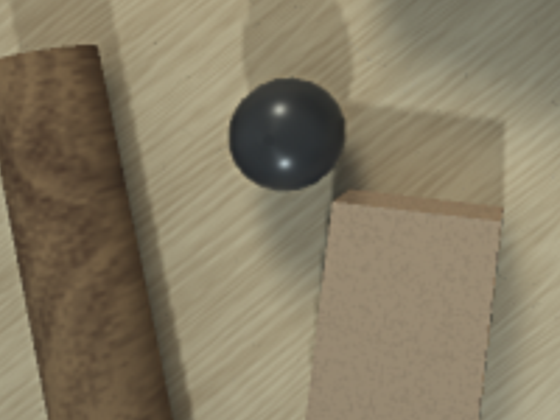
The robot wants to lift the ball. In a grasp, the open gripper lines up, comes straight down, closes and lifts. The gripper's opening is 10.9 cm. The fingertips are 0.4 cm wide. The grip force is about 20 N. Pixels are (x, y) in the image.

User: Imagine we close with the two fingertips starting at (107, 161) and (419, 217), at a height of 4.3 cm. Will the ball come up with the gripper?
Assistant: No
